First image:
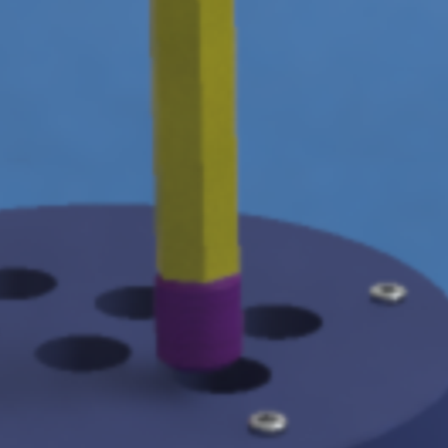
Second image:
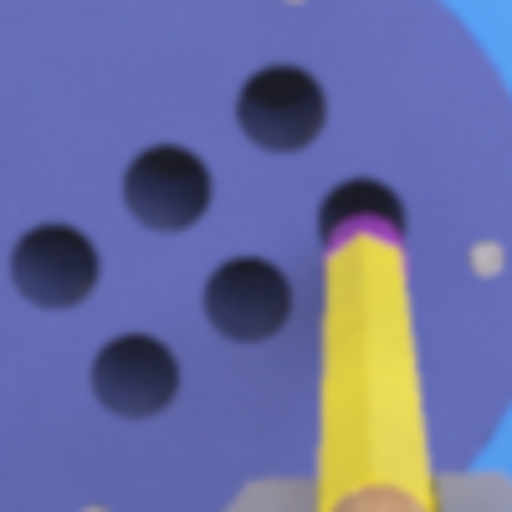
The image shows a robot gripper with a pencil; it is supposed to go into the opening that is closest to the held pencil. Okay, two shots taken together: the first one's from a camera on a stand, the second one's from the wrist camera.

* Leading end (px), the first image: (199, 360)
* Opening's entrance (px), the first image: (222, 374)
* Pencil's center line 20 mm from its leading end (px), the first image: (195, 184)
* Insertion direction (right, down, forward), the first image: [0.03, 0.90, 0.44]
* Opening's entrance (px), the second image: (361, 221)
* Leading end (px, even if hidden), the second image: (365, 253)
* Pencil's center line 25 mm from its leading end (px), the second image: (368, 305)
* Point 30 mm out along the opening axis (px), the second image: (378, 281)
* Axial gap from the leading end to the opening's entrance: 0.25 cm
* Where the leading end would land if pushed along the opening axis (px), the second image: (364, 248)
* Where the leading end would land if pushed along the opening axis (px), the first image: (199, 381)
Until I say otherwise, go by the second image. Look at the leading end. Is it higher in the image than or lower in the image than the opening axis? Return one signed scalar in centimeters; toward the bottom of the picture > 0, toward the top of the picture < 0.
0.33
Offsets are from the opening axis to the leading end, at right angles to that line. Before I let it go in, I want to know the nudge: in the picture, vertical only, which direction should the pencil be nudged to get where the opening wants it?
Up
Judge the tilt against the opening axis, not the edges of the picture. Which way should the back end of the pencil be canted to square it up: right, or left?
It should be canted right.
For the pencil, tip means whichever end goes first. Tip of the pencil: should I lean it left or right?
Left.
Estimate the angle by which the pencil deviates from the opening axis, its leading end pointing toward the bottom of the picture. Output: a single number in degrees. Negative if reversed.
0
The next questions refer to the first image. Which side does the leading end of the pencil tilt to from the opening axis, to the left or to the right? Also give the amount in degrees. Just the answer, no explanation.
1 degree right
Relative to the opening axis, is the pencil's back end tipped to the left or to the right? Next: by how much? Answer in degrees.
1 degree left
